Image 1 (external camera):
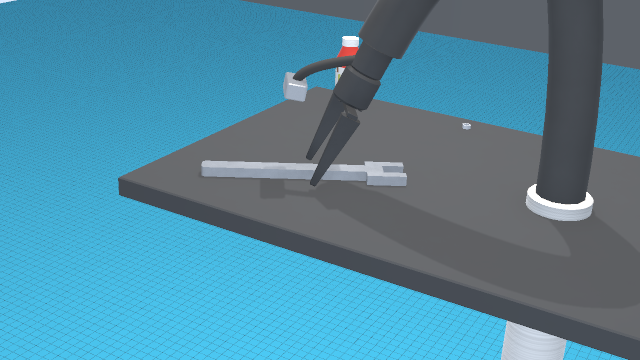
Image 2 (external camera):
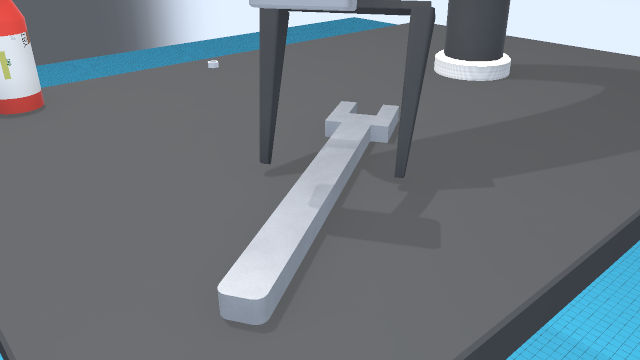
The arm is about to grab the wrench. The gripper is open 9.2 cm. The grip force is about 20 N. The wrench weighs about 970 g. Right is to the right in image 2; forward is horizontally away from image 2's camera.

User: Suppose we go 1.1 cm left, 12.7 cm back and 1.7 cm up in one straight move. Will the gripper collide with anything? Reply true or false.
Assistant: false
